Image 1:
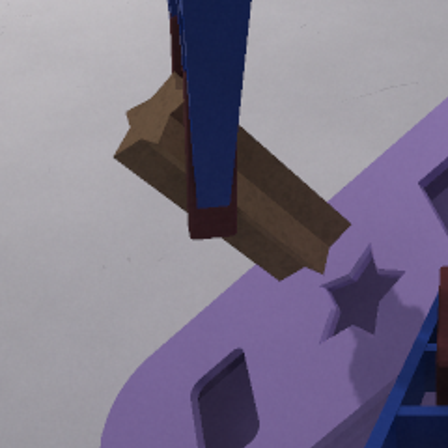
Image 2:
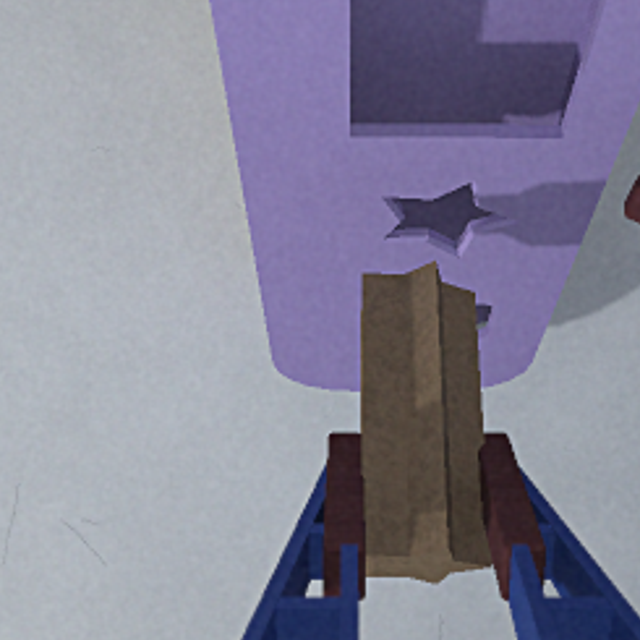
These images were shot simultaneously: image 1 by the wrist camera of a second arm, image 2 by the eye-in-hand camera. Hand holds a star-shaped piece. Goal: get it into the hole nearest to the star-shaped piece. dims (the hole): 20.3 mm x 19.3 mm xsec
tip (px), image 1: (312,243)
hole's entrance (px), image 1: (357,295)
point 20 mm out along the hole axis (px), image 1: (288,248)
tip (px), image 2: (412,292)
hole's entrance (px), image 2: (442,221)
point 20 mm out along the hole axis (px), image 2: (448,337)
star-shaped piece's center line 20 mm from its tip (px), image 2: (415,414)
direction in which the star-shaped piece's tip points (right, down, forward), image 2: [0.00, -0.87, 0.49]
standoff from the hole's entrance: 1.31 cm
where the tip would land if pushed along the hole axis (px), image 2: (409,217)
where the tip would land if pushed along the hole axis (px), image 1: (355,274)

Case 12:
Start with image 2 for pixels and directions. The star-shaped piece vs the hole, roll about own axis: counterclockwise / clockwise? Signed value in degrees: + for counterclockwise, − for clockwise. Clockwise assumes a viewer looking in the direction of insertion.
0

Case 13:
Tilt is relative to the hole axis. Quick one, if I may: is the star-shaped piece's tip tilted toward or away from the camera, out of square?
Away

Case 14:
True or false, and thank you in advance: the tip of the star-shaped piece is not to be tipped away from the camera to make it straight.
True

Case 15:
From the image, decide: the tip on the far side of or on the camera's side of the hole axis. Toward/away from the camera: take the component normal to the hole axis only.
camera's side

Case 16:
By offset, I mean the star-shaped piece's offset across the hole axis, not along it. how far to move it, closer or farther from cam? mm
farther, 1.8 mm

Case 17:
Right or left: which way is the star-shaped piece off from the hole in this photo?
It's off to the left.

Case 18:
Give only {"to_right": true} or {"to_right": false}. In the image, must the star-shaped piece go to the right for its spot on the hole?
{"to_right": true}

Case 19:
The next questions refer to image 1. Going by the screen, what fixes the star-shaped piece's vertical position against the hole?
Bring it lower

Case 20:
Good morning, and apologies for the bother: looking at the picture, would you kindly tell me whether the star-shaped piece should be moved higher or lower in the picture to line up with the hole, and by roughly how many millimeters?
Lower, by 3.2 mm
